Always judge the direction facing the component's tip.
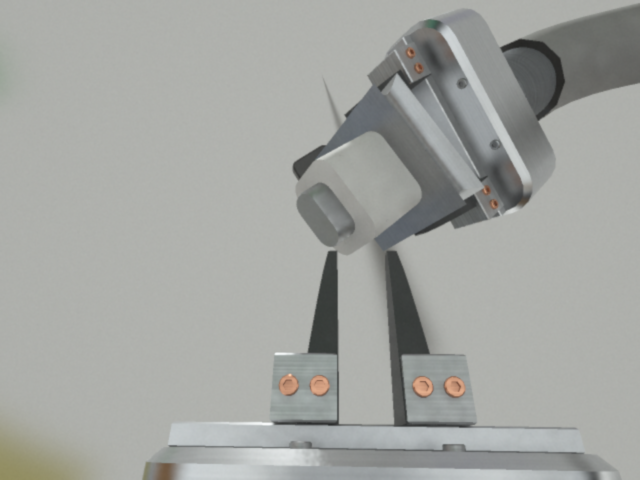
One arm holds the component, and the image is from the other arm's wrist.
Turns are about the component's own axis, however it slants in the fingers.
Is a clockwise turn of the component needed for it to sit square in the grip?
Yes
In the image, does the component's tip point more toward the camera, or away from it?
Toward
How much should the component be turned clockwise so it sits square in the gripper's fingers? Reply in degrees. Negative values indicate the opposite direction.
+9
